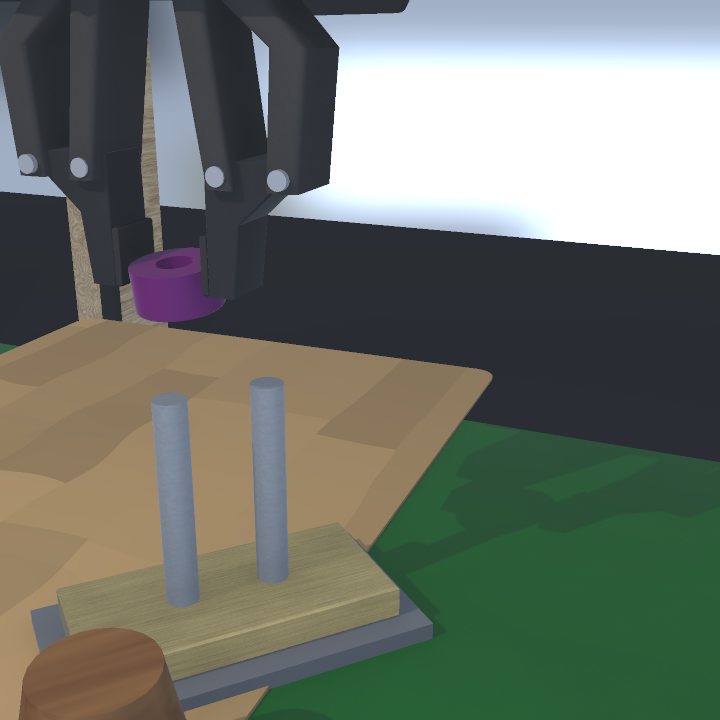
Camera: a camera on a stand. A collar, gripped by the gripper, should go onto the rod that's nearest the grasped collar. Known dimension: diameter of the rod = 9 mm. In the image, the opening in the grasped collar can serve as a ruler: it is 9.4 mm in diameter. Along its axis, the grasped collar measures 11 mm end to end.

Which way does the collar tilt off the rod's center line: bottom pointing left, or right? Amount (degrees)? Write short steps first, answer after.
Bottom at [181, 305]
10 mm back along its center line: [175, 266]
If it were straight, that would be at [178, 265]
The difference has a component of 3.9 px left
At about 4.22 px/mm, that's 3.9 / 4.22 = 0.9 mm
Its top leans asin(0.9 / 10) = 5° that way, so its bottom points right
Answer: 5° right

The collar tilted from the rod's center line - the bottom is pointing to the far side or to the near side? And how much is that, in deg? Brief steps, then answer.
Bottom at [181, 305]
10 mm back along its center line: [175, 266]
If it were straight, that would be at [178, 265]
The difference has a component of 0.8 px to the near side
At about 0.98 px/mm, that's 0.8 / 0.98 = 0.8 mm
Its top leans asin(0.8 / 10) = 5° that way, so its bottom points to the far side
Answer: 5° to the far side

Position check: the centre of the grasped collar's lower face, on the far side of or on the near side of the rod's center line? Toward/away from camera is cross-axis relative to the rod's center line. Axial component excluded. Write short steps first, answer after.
Bottom at [181, 305], rod at [169, 398]
Gap along the axis ≈ 23.2 mm
Pushed straight on, it lands at [186, 393]
Its miss has a component of 4.6 px to the far side
Scale that way ≈ 1.46 px/mm
Offset = 4.6 / 1.46 = 3.2 mm
Answer: far side

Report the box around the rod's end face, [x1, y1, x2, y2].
[151, 392, 187, 405]

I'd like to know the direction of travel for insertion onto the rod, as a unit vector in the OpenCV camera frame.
[-0.01, 0.94, 0.34]

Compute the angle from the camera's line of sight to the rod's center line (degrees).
68
